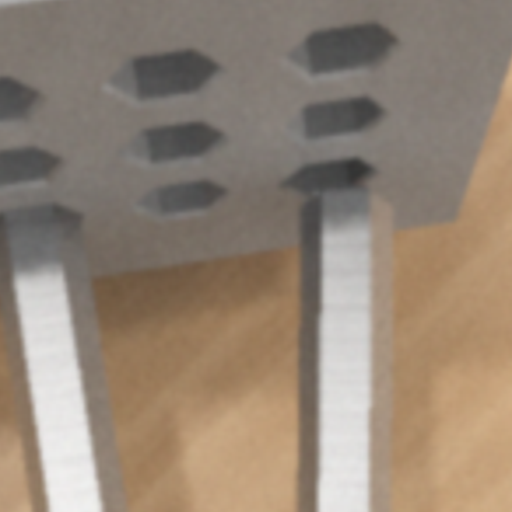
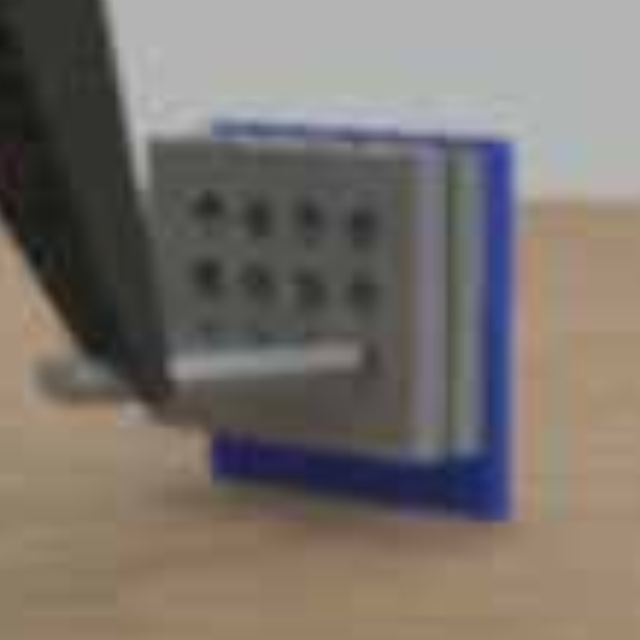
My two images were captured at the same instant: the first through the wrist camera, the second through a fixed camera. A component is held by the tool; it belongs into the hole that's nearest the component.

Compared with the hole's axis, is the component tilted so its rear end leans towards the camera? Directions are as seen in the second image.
No
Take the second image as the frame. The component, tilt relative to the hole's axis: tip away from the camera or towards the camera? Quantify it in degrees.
Towards, 10.0°
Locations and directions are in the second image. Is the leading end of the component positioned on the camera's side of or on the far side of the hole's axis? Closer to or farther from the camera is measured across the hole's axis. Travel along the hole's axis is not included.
Camera's side
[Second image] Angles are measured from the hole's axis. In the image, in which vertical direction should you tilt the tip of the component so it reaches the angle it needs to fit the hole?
Up
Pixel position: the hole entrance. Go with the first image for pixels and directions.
[328, 179]
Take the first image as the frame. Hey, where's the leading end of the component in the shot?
[346, 200]
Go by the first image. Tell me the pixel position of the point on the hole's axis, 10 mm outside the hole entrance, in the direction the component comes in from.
[347, 283]
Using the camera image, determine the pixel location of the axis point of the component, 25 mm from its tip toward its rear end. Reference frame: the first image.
[344, 468]
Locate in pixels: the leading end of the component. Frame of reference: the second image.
[355, 363]
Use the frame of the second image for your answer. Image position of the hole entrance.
[360, 364]
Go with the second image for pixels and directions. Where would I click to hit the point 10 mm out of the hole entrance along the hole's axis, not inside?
[321, 369]
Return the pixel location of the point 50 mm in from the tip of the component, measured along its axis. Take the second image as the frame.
[122, 380]
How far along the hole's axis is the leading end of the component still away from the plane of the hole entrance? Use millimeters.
2.4 mm
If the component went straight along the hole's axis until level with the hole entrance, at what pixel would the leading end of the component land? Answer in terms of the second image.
[364, 362]
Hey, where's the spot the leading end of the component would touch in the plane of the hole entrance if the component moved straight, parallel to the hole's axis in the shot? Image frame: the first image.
[342, 175]
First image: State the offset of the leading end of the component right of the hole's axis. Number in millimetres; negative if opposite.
1.3
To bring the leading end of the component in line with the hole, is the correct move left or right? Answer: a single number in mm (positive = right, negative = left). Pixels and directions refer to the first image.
-1.3
